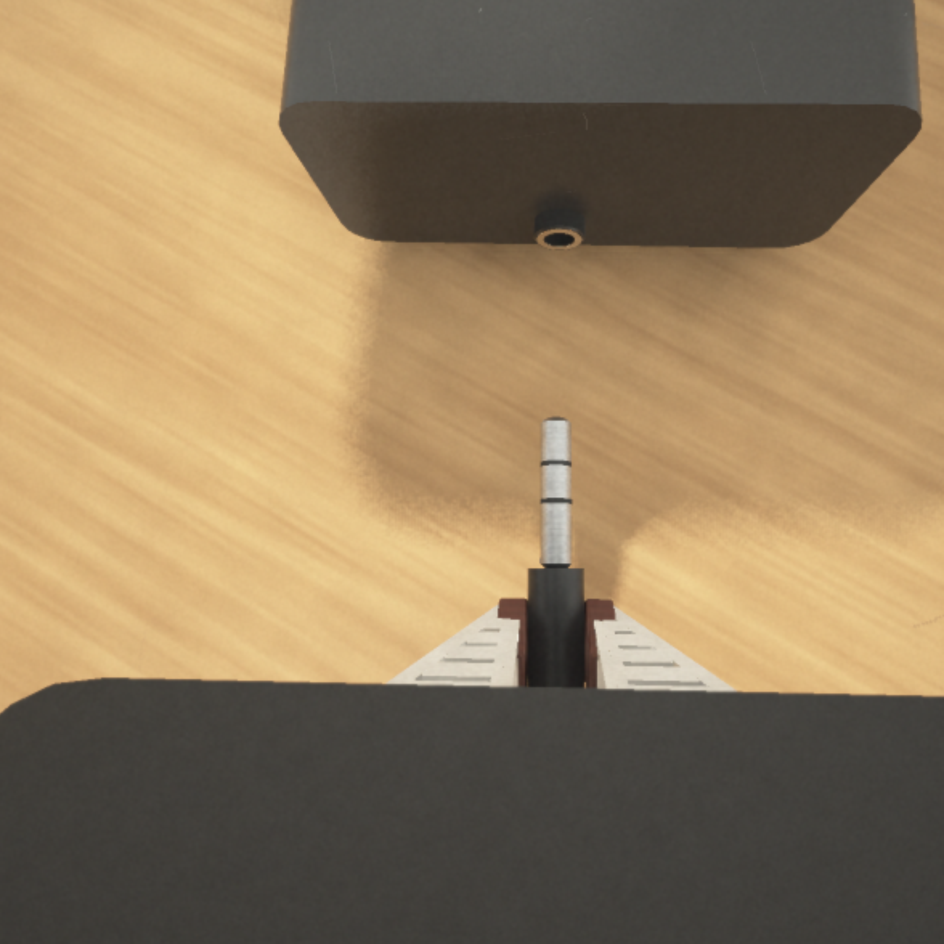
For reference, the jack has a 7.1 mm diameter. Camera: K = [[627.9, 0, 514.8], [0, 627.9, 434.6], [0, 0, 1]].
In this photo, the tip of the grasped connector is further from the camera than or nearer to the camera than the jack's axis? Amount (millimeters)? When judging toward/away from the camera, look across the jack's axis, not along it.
Nearer, 6 mm
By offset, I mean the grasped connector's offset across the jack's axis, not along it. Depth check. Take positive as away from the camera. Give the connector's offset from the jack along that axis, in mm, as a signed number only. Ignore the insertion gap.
-6
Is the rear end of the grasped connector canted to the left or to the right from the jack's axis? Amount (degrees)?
Right, 2 degrees
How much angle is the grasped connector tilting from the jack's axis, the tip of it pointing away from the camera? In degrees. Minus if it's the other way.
3
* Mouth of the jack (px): [559, 239]
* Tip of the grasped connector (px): [555, 419]
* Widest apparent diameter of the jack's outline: 31 px
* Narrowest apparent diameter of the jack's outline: 14 px
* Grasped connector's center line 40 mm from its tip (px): [556, 621]
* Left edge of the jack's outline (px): [543, 239]
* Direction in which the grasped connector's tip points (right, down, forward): [0.01, -0.98, 0.20]
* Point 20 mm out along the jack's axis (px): [556, 324]
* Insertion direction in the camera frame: [0.04, -0.99, 0.15]
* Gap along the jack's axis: 42 mm
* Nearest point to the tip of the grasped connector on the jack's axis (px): [553, 424]
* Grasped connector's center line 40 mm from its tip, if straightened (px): [549, 620]
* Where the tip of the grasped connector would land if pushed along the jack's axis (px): [561, 225]
